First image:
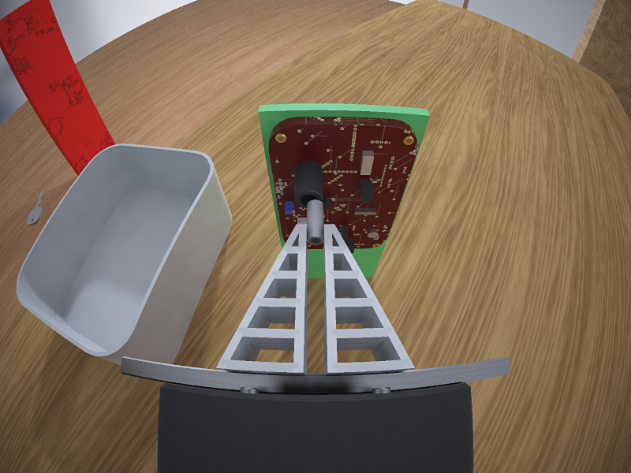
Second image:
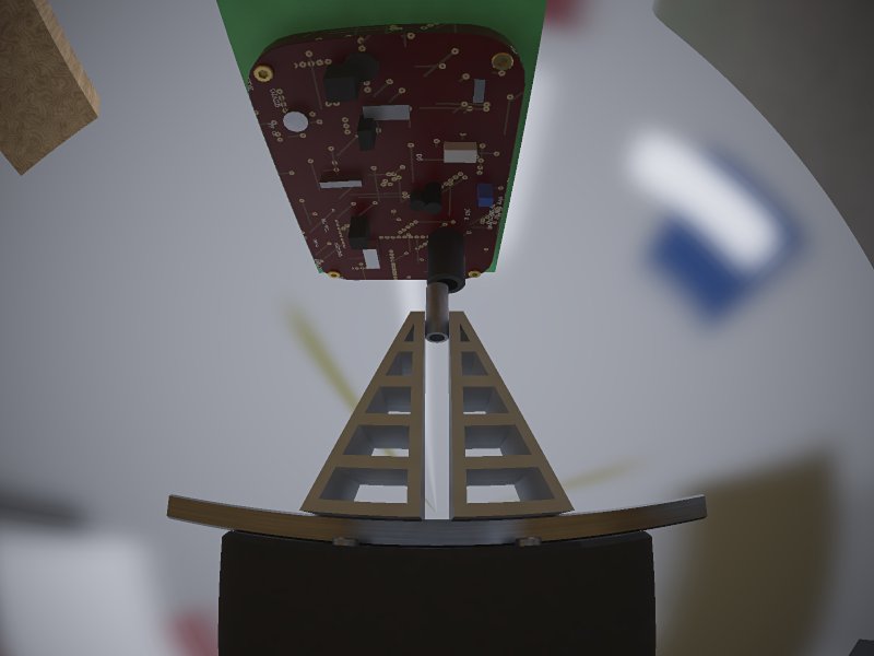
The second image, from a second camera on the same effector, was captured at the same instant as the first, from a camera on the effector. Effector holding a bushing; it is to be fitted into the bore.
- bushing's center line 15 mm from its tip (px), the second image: (436, 336)

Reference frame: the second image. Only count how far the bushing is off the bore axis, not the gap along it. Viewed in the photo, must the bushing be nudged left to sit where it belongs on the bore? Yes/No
No

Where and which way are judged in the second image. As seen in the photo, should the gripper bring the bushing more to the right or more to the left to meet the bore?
It should bring it more to the right.
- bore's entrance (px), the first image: (308, 200)
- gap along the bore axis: 1.6 mm
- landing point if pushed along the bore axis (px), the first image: (315, 201)
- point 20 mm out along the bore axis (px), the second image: (446, 351)
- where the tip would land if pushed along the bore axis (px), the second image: (437, 283)
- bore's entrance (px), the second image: (446, 284)
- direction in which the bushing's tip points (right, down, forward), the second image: [0.01, -0.87, 0.49]

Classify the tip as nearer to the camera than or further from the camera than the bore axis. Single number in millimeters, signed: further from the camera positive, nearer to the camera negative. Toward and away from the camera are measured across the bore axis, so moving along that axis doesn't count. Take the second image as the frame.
-0.7
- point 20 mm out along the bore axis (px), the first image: (308, 246)
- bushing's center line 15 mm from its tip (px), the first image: (315, 240)
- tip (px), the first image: (315, 204)

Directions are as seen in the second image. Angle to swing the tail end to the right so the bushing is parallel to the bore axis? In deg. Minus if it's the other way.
0
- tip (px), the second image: (437, 288)

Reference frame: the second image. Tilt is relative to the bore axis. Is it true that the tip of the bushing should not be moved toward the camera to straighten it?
No

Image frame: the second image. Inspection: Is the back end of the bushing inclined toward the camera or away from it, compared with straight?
The back end is inclined 4° toward the camera.

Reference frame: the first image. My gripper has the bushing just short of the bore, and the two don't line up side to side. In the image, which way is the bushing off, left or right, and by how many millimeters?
Right, 2.4 mm

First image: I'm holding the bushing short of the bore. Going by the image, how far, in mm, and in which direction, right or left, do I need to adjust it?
2.4 mm, left
